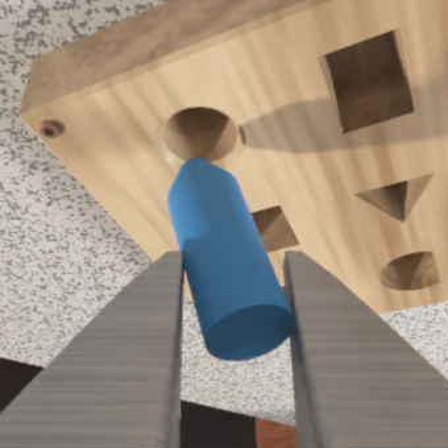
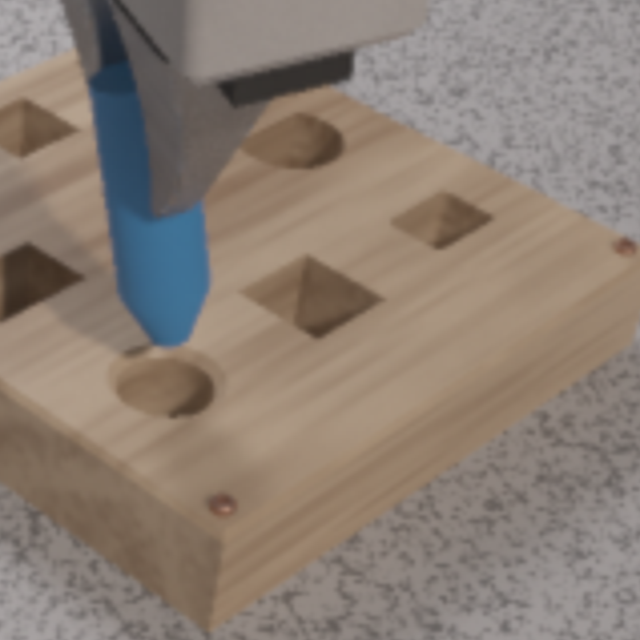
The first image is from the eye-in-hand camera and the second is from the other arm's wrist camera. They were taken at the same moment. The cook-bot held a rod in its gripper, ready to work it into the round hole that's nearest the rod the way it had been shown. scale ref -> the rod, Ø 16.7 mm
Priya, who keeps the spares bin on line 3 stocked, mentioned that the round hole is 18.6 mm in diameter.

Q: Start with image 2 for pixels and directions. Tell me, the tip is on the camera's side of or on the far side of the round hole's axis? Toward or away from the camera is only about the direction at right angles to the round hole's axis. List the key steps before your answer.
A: Image 2: tip at (171, 338), round hole at (166, 379)
Image 1: tip at (194, 170), round hole at (200, 141)
Let g be the gap along the axis, d the offset away from image 2's camera, and s the offset to the right in image 2
s ≈ -0.1 mm
In image 2 it looks 7.3 mm out along the axis: 0.8 g + 0.6 d = 7.3
In image 1 it looks -1.3 mm across the axis (right is positive): 0.9 d - 0.43 s = -1.3
Solving: g = 10.2 mm, d = -1.5 mm
Final answer: Camera's side
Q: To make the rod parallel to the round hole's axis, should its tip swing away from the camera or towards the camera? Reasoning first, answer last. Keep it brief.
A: If it were straight, the rod would be seen about 54° from end-on
It's seen about 63° from end-on
Its tail end leans 63 - 54 = 9° away from the camera, so its tip points towards the camera
Final answer: Away
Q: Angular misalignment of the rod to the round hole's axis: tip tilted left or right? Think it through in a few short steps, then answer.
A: Tip at (171, 338)
30 mm back along its center line: (150, 180)
If it were straight, that would be at (189, 191)
The difference has a component of 39.9 px left
At about 5.91 px/mm, that's 39.9 / 5.91 = 6.8 mm
Its tail end leans asin(6.8 / 30) = 13° that way, so its tip points right
Final answer: Right
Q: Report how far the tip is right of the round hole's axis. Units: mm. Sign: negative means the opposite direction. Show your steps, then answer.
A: Tip at (171, 338), round hole at (166, 379)
Gap along the axis ≈ 10.3 mm
Pushed straight in, it lands at (165, 384)
Its miss has a component of 0.8 px left
Scale that way ≈ 5.43 px/mm
Offset = 0.8 / 5.43 = 0.1 mm
Final answer: -0.1
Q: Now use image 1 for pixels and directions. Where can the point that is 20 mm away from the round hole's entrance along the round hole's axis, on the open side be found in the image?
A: (199, 203)
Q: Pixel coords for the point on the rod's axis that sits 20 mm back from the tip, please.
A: (213, 227)
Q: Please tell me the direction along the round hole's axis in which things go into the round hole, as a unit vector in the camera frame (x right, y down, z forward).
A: [0.00, -0.83, 0.56]
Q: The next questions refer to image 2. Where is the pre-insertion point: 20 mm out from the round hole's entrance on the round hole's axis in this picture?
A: (178, 288)
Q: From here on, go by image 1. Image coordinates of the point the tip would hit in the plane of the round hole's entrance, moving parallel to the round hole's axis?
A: (195, 139)
